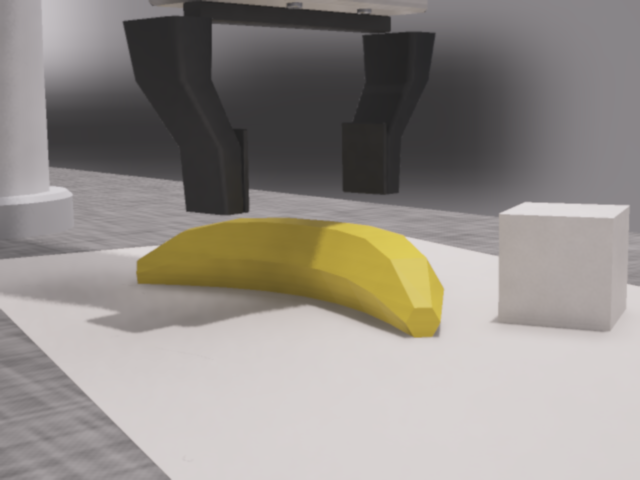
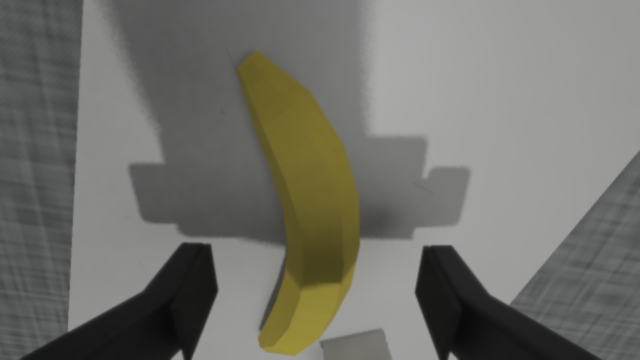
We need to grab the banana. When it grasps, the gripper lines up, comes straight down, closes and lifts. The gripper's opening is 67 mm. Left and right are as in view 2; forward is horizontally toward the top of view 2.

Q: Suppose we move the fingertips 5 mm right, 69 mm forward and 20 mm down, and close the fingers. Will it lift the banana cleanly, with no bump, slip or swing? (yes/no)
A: no

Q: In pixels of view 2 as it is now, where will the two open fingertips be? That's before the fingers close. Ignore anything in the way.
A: (219, 38) and (445, 41)

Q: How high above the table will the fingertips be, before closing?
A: 12 mm

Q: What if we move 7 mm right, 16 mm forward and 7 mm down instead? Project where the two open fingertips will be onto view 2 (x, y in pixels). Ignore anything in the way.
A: (234, 213) and (438, 215)
